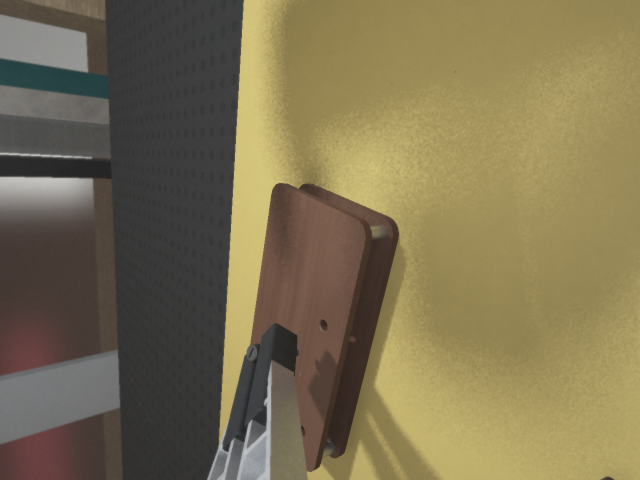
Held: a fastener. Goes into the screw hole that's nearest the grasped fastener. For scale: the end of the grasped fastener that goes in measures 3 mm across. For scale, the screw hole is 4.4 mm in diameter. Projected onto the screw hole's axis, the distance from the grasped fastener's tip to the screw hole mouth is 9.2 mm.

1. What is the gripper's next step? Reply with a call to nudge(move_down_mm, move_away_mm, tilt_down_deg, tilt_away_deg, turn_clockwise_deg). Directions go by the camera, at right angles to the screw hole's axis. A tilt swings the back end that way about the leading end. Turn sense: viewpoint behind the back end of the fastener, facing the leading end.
nudge(-7.1, -9.1, 12, 14, 0)
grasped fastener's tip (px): (296, 352)
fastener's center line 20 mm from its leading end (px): (258, 352)
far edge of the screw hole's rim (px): (320, 326)
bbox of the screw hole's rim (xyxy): [319, 320, 326, 331]
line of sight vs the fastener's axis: 43 deg
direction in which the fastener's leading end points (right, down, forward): [0.64, 0.20, 0.74]
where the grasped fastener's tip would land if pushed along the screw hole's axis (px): (314, 347)
